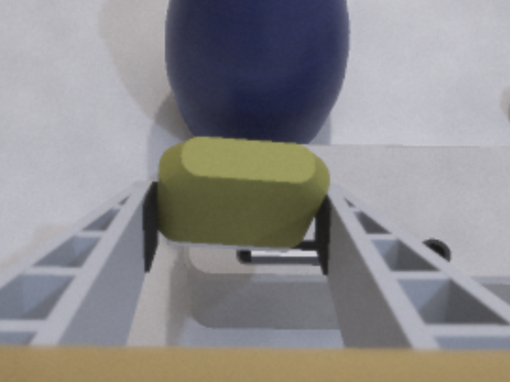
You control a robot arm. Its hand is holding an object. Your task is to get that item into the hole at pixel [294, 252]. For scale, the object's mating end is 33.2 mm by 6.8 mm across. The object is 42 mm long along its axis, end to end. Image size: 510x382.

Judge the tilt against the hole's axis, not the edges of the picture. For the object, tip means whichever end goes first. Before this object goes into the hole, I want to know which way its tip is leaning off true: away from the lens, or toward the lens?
Away from the lens

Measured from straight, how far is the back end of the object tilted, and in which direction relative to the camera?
5°, toward the camera

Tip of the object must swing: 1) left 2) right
2

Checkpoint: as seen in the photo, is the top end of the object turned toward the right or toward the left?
right

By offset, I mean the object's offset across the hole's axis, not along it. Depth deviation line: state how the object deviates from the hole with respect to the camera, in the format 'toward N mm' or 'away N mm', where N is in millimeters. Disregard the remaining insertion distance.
toward 13.4 mm

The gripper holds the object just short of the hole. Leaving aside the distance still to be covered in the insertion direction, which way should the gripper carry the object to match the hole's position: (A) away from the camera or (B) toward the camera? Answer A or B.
A

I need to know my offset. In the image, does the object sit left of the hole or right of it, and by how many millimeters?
Left of it, 19.0 mm

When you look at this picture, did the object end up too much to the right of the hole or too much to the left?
left

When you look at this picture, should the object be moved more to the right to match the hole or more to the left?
right
